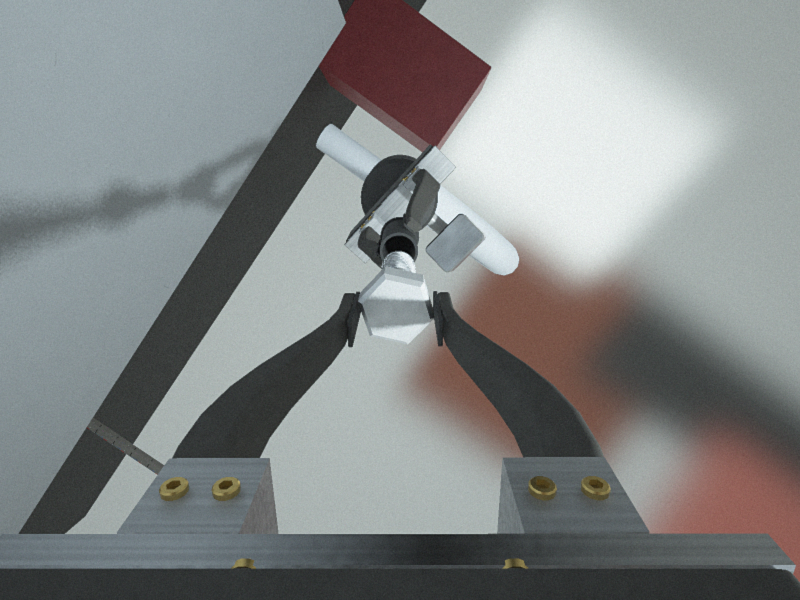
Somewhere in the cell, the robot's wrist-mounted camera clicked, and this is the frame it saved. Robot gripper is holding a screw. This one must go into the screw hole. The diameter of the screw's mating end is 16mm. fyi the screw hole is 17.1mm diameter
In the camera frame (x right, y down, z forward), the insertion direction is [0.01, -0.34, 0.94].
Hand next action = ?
Shift the screw 1 mm up in the image. Then guide it straight in.
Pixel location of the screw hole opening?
[399, 251]
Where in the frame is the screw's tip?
[398, 266]
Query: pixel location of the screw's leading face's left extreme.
[383, 266]
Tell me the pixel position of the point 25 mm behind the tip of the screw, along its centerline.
[397, 283]
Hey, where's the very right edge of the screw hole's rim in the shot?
[415, 251]
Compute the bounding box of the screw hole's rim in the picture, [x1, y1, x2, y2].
[382, 235, 415, 267]
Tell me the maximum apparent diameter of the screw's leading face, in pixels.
31
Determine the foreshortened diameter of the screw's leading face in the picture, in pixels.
29
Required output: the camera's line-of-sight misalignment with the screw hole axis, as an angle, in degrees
14
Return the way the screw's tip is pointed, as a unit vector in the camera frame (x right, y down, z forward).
[0.01, -0.34, 0.94]
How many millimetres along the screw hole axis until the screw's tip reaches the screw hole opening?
Unclear when looking along the axis: roughly 15 to 41 mm. A look from the side would help.
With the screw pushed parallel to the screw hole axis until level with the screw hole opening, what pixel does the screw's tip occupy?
[399, 254]
